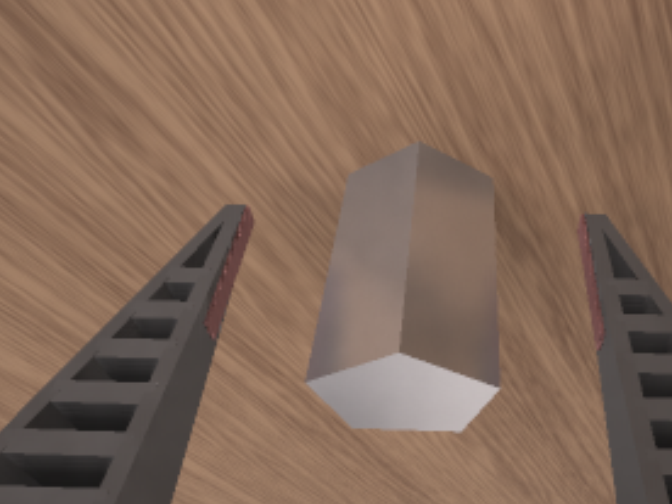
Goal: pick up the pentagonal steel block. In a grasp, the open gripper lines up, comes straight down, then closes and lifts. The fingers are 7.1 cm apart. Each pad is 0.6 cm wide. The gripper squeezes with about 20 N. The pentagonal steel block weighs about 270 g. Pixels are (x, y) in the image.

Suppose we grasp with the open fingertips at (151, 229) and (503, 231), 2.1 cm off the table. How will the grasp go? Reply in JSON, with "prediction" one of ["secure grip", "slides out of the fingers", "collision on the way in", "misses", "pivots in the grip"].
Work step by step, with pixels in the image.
Way in: clear.
The fingers overlap it by 2.4 cm from their tips.
They meet a corner or a slope.
That's too steep for friction to hold.
Answer: {"prediction": "slides out of the fingers"}
